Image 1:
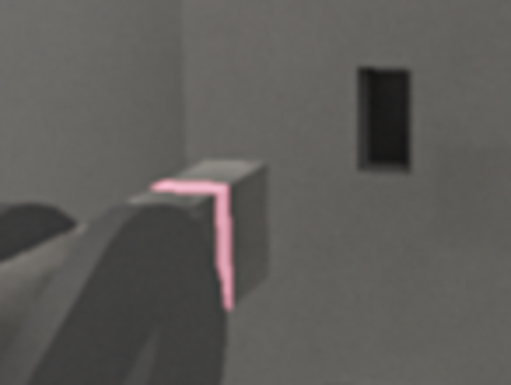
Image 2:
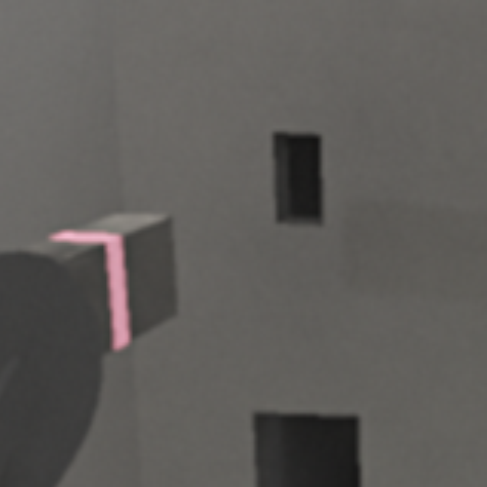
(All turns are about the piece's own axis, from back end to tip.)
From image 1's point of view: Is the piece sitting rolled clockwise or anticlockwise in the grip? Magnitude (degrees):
3° clockwise
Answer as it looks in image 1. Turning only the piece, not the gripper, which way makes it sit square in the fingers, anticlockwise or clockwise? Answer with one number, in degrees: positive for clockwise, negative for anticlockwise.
-3
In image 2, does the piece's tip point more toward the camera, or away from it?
Away
